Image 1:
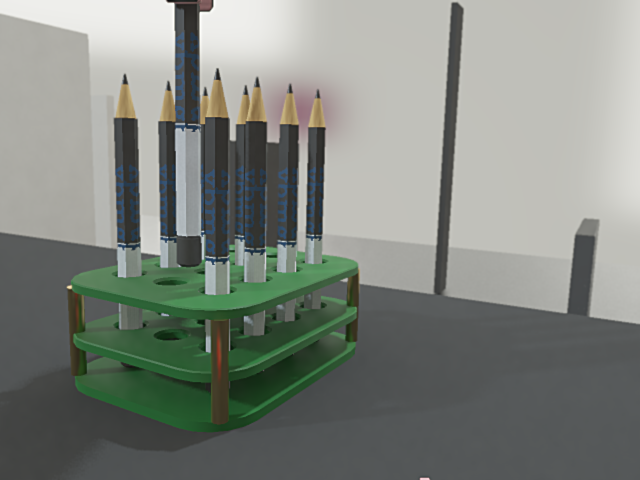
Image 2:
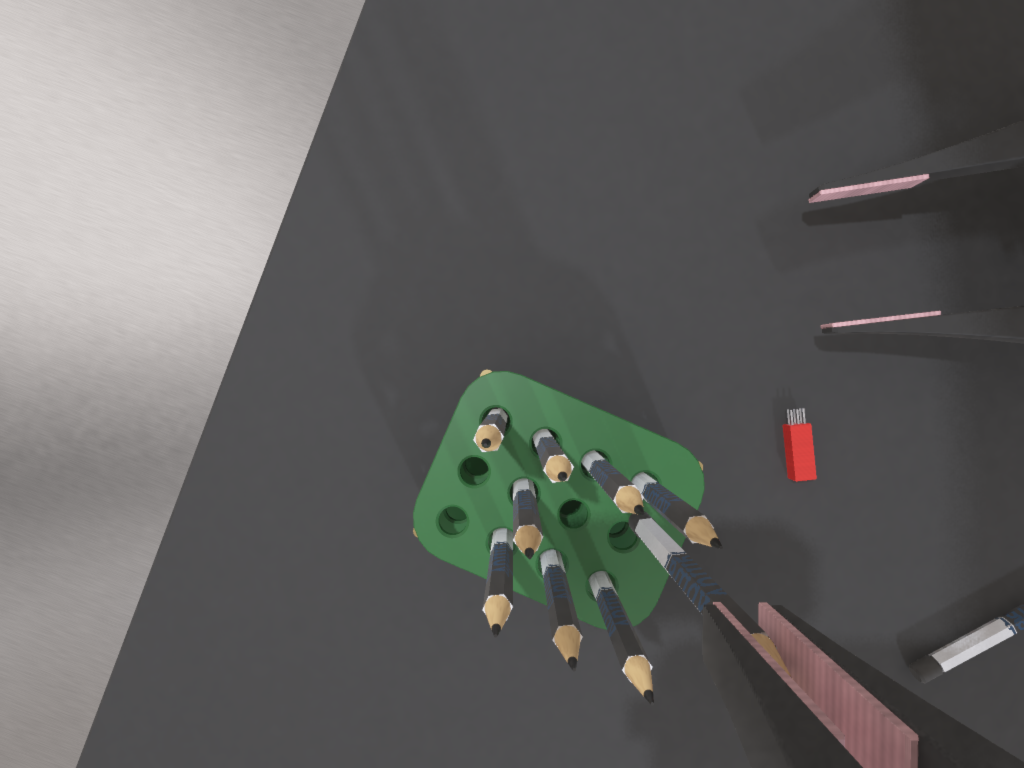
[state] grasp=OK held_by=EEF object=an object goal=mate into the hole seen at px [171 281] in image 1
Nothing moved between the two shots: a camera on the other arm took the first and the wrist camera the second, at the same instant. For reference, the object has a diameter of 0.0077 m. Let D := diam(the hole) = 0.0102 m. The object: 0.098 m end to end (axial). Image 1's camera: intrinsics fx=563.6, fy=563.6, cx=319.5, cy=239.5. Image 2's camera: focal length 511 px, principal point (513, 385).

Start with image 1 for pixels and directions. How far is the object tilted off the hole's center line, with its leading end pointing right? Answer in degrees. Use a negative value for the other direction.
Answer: 0
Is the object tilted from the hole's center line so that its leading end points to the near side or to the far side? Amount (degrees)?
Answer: 0°
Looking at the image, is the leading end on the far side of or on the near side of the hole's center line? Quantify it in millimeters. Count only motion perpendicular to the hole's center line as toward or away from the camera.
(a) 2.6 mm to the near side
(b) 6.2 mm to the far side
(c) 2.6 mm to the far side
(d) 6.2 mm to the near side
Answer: d
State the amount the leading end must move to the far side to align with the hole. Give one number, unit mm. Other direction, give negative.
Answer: 6.2
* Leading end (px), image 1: (189, 265)
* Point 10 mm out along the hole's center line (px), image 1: (171, 250)
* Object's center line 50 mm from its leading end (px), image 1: (187, 102)
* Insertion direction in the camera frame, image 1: [-0.03, 0.99, 0.16]
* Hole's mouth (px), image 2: (623, 536)
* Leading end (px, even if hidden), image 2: (639, 520)
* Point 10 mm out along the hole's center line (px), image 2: (630, 545)
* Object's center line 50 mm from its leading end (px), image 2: (689, 577)
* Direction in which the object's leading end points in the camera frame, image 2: [0.00, -0.01, 1.00]
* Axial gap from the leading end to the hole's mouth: 6.3 mm
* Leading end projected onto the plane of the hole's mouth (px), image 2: (634, 515)
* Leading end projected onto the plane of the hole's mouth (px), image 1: (189, 285)
